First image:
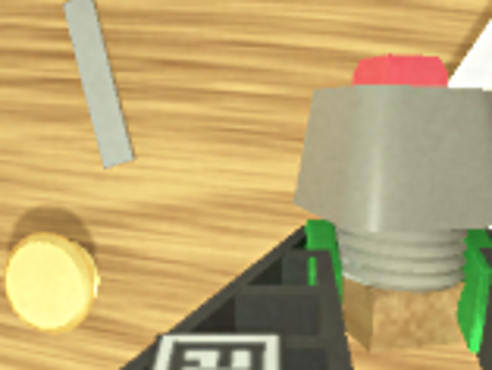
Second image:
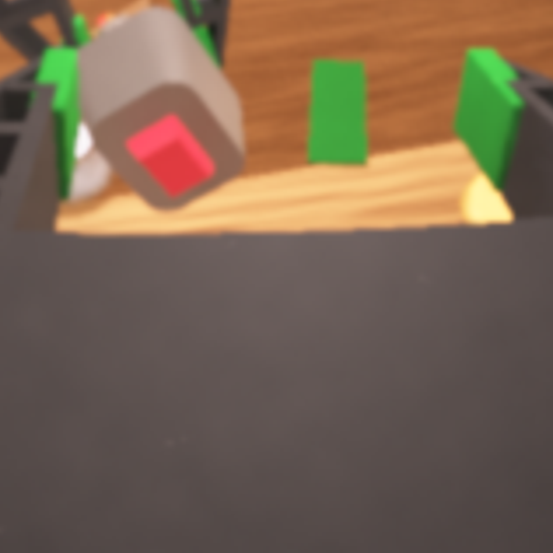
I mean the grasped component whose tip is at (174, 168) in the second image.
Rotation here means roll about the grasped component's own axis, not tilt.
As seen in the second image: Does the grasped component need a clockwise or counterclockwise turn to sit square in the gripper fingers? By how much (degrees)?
14 deg clockwise

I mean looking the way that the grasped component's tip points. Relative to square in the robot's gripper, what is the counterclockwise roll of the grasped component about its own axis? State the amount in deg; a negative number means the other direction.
-14
